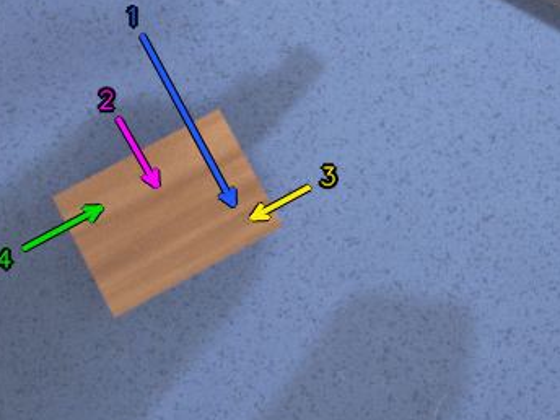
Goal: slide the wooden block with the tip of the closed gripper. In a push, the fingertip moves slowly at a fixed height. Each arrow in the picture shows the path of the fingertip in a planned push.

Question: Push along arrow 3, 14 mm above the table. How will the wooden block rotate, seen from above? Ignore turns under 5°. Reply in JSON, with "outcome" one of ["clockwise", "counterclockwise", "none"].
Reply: {"outcome": "clockwise"}
